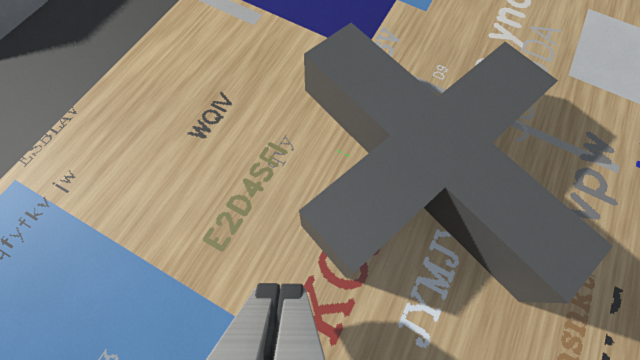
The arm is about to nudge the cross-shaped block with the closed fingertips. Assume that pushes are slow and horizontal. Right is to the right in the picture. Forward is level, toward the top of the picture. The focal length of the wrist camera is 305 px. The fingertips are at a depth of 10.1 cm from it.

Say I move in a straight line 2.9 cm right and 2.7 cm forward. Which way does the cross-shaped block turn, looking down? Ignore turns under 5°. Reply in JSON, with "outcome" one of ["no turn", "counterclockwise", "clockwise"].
{"outcome": "no turn"}

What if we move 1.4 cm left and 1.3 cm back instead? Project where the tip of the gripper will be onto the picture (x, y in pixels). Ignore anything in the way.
(235, 339)
